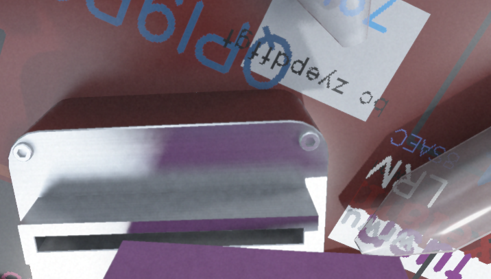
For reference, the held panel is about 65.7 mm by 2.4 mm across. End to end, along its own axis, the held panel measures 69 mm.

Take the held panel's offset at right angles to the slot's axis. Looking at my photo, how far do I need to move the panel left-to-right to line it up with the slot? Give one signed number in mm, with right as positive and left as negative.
-21.3 mm
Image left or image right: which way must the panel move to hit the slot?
Image left
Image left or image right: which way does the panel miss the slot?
Image right
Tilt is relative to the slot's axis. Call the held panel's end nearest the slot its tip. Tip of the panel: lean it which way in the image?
Left
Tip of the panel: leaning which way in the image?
Right
